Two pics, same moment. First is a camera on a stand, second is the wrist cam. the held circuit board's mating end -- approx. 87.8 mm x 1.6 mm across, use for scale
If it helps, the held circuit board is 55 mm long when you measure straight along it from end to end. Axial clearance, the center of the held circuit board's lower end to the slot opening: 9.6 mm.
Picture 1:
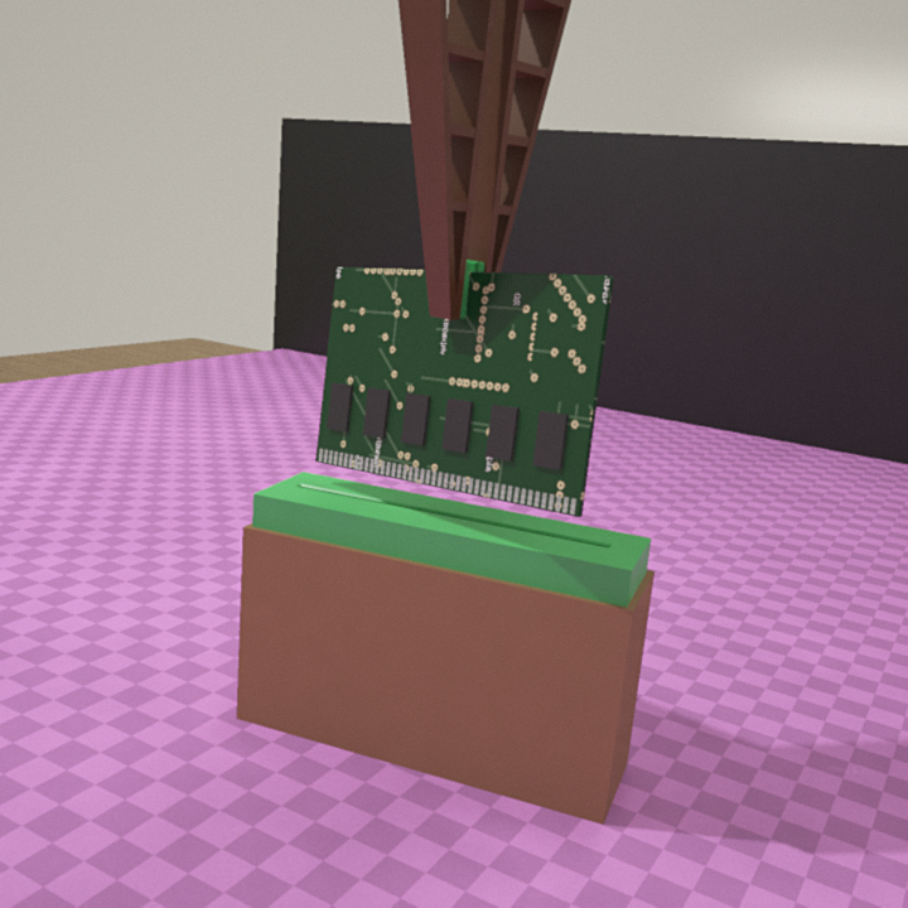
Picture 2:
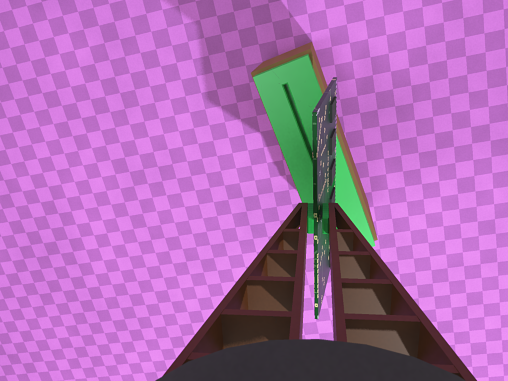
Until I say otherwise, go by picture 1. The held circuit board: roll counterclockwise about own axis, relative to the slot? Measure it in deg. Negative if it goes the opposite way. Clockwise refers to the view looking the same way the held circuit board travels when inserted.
-20
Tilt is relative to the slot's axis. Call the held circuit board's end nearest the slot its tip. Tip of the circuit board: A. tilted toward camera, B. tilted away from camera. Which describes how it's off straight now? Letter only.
A
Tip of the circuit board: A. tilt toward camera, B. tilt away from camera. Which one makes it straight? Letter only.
B
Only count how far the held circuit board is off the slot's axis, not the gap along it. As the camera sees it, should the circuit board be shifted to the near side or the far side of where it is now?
the far side
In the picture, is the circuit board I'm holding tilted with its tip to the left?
Yes
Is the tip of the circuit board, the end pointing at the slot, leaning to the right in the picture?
No
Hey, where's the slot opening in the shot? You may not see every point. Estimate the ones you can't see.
(445, 514)
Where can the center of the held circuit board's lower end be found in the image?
(434, 486)
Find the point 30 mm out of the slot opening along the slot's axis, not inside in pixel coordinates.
(455, 403)
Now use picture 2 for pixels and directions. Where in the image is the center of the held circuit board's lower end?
(334, 170)
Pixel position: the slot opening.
(316, 168)
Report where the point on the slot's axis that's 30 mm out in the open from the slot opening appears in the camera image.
(316, 189)
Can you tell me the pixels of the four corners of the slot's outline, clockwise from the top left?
(284, 88), (288, 87), (346, 240), (342, 242)
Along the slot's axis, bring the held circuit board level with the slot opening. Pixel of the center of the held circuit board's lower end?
(333, 164)
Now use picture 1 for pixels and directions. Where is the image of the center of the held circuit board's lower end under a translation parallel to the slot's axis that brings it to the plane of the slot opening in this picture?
(431, 522)
